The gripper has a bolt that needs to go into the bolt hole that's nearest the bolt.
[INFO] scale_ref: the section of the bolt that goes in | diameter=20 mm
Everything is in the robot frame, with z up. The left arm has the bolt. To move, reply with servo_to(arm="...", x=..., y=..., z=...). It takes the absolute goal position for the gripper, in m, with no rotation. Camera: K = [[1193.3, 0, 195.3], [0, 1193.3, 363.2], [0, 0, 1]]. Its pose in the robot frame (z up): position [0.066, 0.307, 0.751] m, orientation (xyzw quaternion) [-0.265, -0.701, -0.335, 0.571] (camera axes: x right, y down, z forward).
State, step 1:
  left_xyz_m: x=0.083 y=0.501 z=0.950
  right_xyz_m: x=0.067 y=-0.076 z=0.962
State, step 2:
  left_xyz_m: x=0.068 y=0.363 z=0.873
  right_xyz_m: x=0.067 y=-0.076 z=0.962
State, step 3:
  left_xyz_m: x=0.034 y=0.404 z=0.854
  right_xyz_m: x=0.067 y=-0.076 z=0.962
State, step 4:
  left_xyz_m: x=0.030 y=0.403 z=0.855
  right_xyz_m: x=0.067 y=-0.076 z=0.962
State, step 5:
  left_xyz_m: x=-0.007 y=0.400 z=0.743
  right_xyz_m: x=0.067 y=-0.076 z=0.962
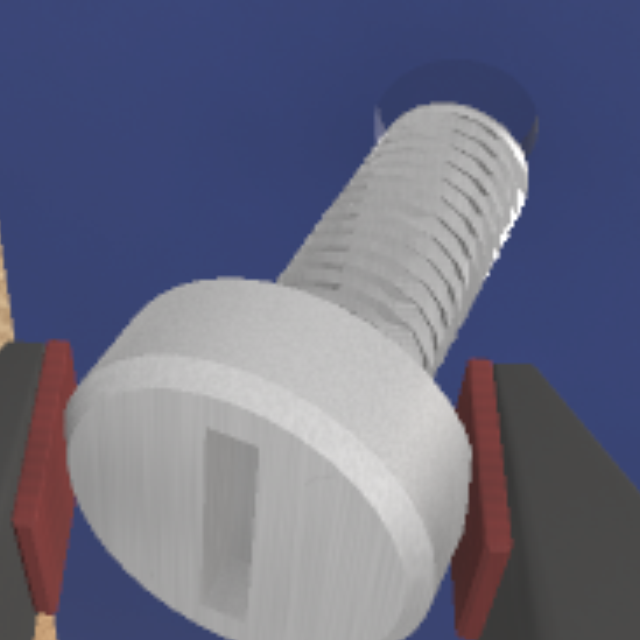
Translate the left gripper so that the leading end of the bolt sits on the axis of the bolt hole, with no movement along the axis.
servo_to(arm="left", x=-0.007, y=0.396, z=0.742)
